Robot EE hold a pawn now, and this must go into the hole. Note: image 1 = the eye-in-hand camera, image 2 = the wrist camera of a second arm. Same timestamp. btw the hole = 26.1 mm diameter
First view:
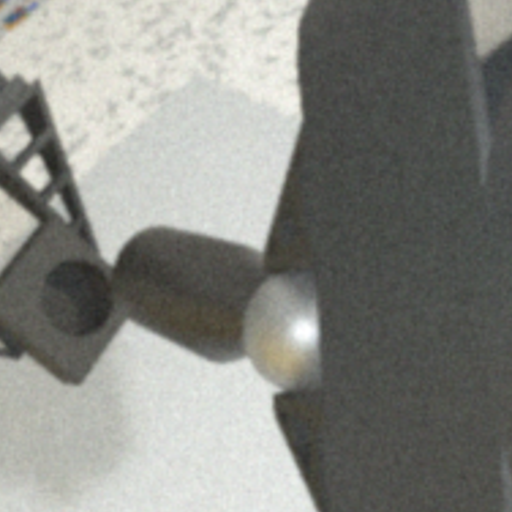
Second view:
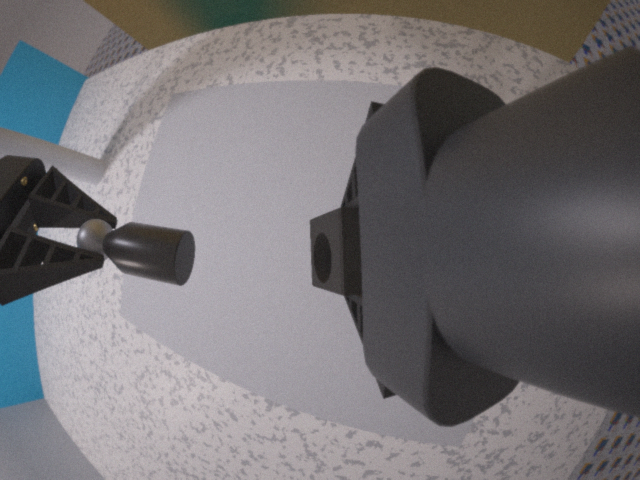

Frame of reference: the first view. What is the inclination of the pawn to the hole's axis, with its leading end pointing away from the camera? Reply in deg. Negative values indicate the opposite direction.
0
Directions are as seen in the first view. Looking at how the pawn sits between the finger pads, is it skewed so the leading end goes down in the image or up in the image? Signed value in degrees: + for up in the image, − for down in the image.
+16
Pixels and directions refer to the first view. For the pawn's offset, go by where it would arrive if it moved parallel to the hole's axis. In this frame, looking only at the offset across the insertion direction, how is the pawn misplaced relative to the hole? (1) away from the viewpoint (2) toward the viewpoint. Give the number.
2
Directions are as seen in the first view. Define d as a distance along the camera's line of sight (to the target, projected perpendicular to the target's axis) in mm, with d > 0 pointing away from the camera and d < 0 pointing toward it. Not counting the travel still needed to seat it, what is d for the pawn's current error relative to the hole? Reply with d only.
-2.7
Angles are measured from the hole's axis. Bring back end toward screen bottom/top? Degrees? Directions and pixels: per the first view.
Toward screen top, 17°
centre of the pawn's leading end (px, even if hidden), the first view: (157, 276)
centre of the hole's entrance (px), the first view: (77, 297)
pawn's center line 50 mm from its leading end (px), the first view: (282, 323)
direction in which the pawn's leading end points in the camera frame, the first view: [-0.55, -0.19, 0.82]
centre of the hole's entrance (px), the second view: (321, 257)
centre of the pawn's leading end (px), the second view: (185, 258)
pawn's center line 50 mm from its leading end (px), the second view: (104, 242)
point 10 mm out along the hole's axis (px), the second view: (303, 258)
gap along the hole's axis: 67.3 mm
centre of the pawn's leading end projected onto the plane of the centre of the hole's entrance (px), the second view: (323, 254)
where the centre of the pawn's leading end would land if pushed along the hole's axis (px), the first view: (70, 298)
